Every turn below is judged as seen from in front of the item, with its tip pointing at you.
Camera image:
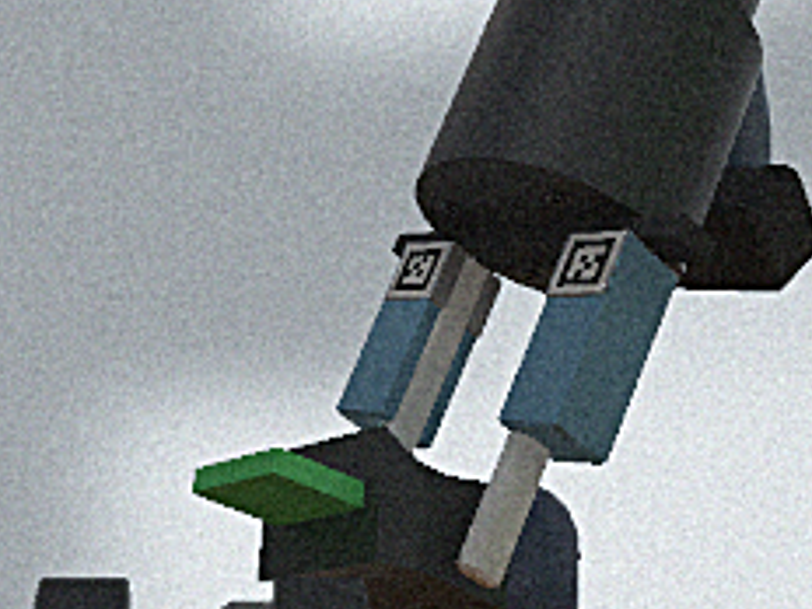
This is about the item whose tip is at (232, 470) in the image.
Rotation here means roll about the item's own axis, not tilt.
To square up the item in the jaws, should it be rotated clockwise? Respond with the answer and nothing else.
yes
